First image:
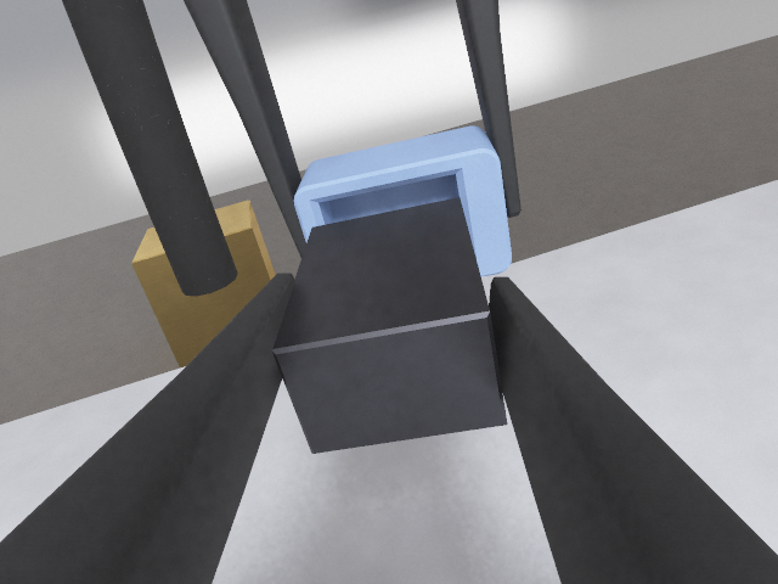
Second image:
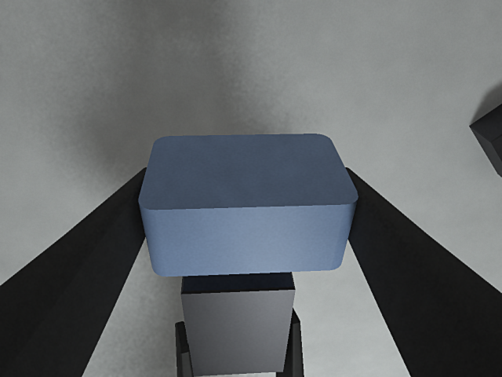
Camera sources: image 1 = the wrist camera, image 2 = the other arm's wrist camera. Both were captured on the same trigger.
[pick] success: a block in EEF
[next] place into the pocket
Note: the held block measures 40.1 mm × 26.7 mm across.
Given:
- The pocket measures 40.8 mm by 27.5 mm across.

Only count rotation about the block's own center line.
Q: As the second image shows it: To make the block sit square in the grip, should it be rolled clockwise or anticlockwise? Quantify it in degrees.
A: 13 degrees anticlockwise
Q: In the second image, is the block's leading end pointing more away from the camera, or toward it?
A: Toward
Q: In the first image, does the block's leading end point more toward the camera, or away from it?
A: Away
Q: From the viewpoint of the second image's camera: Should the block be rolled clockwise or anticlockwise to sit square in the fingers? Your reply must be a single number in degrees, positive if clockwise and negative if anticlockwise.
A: -13
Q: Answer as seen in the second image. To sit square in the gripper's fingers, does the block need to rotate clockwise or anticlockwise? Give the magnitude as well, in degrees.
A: 13 degrees anticlockwise
